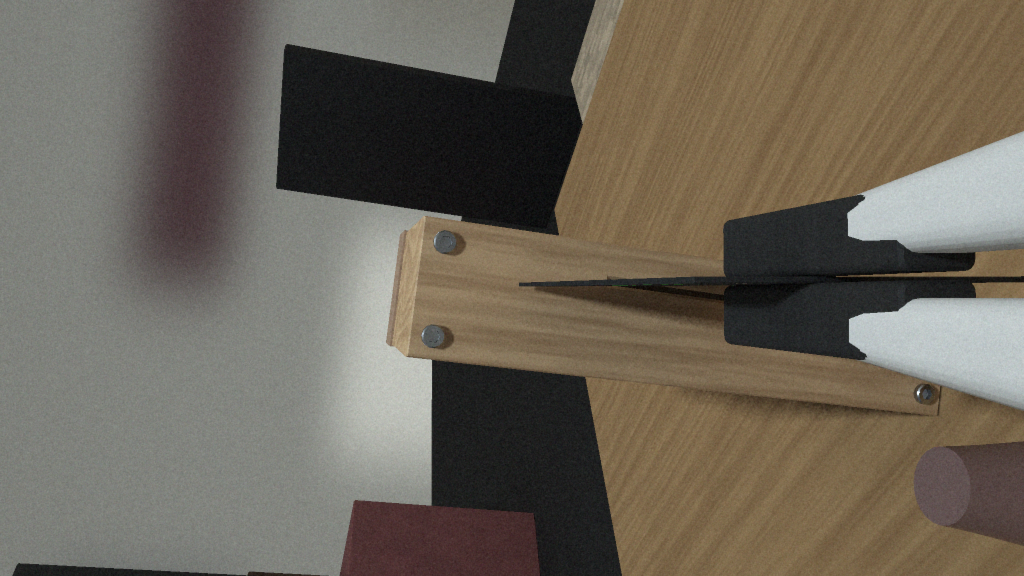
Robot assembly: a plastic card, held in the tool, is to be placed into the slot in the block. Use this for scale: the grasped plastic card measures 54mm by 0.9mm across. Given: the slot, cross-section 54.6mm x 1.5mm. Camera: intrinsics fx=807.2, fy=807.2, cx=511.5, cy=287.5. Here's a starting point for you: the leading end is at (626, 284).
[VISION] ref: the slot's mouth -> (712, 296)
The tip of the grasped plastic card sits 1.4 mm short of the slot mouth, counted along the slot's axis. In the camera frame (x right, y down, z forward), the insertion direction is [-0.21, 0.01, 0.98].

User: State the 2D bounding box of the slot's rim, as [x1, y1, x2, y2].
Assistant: [612, 279, 807, 312]

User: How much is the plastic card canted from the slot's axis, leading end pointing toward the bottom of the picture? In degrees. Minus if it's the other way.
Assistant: 0

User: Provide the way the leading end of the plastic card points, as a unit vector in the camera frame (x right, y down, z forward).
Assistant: [-0.26, 0.00, 0.97]

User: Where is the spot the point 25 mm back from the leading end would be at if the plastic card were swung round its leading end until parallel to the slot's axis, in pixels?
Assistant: (667, 282)

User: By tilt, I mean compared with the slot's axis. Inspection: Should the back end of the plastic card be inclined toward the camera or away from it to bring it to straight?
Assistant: The back end should be inclined 3° toward the camera.

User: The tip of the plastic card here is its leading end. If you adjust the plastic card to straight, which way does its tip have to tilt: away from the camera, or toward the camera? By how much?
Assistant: Away from the camera, 3 degrees

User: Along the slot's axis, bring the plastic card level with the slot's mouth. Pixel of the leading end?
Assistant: (624, 284)

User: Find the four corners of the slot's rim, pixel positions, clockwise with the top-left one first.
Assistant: (612, 279), (807, 306), (806, 312), (612, 285)

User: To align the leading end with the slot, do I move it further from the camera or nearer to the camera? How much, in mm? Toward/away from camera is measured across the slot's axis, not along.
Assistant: further, 23.1 mm

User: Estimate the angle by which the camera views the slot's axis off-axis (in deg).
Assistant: 26°

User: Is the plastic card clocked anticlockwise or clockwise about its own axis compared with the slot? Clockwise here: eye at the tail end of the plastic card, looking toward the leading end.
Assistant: anticlockwise

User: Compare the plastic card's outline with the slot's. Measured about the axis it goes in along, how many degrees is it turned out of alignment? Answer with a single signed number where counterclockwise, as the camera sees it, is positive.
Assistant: +8 degrees
